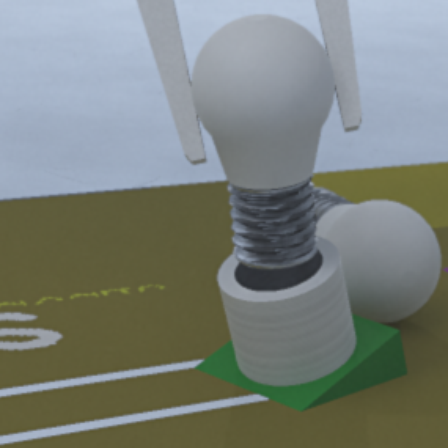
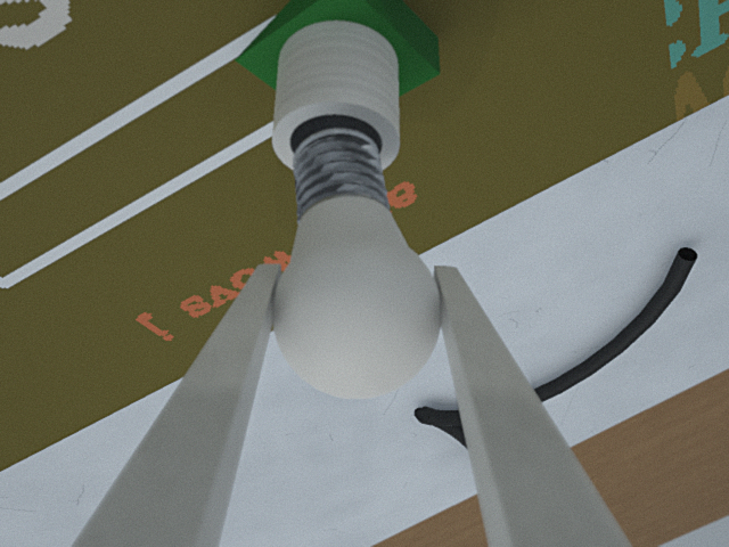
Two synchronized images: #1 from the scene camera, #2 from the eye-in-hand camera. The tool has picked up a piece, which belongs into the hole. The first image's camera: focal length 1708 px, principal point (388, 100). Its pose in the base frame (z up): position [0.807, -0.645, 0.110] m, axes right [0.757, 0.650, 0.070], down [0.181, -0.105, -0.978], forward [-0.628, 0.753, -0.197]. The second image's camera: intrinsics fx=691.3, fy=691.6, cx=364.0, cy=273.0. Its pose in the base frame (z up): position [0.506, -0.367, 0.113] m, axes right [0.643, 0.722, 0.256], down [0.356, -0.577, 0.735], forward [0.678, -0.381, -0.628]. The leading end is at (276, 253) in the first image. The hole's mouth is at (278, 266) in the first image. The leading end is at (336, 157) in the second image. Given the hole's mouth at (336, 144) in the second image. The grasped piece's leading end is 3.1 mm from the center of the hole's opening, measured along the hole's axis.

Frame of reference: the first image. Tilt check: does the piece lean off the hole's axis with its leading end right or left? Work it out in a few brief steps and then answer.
Leading end at (276, 253)
30 mm back along its center line: (265, 109)
If it were straight, that would be at (246, 119)
The difference has a component of 19.9 px right
At about 5.26 px/mm, that's 19.9 / 5.26 = 3.8 mm
Its rear end leans asin(3.8 / 30) = 7° that way, so its leading end points left
Final answer: Left
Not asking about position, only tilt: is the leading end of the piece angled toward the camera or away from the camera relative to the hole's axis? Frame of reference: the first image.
Toward
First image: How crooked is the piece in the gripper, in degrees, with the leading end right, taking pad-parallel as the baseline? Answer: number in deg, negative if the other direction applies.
-7
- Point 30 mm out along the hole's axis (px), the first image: (249, 134)
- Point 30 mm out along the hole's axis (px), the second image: (331, 284)
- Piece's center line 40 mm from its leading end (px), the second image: (360, 341)
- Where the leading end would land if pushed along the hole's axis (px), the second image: (336, 144)
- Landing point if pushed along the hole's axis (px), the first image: (279, 266)
